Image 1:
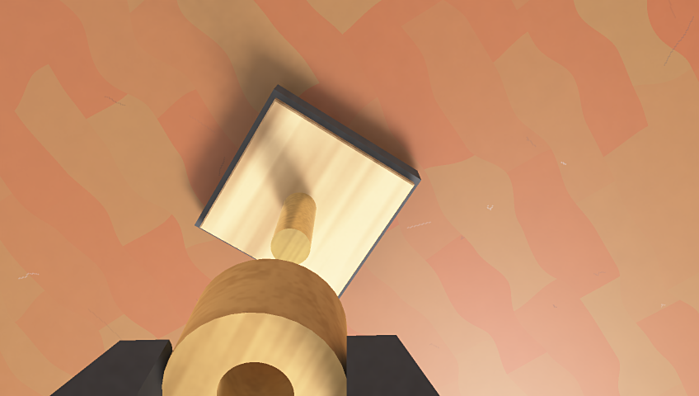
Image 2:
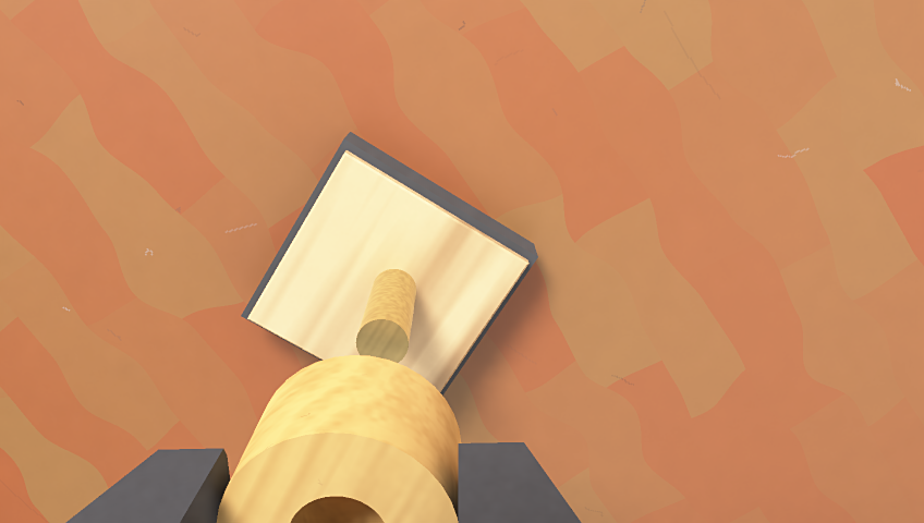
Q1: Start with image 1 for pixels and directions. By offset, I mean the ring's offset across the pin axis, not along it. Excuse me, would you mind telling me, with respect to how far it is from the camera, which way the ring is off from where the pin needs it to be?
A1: Too far from the camera
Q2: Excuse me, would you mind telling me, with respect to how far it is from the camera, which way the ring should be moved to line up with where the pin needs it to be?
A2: Nearer the camera
